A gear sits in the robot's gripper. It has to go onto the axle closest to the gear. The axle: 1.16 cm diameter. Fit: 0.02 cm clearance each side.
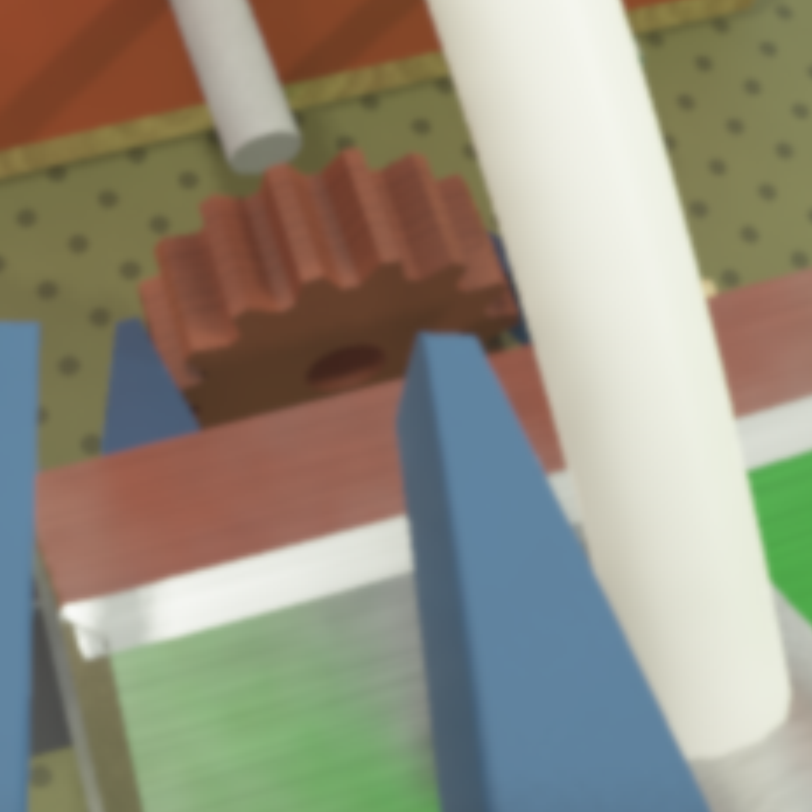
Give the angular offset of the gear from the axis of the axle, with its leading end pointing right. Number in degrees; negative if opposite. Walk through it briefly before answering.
Leading end at (310,260)
10 mm back along its center line: (328,316)
If it were straight, that would be at (332,318)
The difference has a component of 2.2 px left
At about 6.88 px/mm, that's 2.2 / 6.88 = 0.3 mm
Its rear end leans asin(0.3 / 10) = 2° that way, so its leading end points right
=> 2

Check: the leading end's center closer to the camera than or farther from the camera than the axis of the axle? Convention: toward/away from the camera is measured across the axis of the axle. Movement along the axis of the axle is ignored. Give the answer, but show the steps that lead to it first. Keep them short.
Leading end at (310,260), axle at (265,153)
Gap along the axis ≈ 21.3 mm
Pushed straight on, it lands at (266,142)
Its miss has a component of 9.7 px closer to the camera
Scale that way ≈ 3.15 px/mm
Offset = 9.7 / 3.15 = 3.1 mm
=> Closer

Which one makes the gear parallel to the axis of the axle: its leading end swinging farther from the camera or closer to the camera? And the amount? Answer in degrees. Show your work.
If it were straight, the gear would be seen about 65° from end-on
It's seen about 58° from end-on
Its rear end leans 65 - 58 = 7° closer to the camera, so its leading end points farther from the camera
=> Closer, 7 degrees

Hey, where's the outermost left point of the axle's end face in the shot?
(230,166)

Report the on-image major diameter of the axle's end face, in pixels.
74 px

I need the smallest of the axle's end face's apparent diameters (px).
36 px

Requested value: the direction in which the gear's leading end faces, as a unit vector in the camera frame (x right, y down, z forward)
[-0.21, -0.82, 0.54]

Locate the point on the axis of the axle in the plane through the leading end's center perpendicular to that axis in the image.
(309,270)
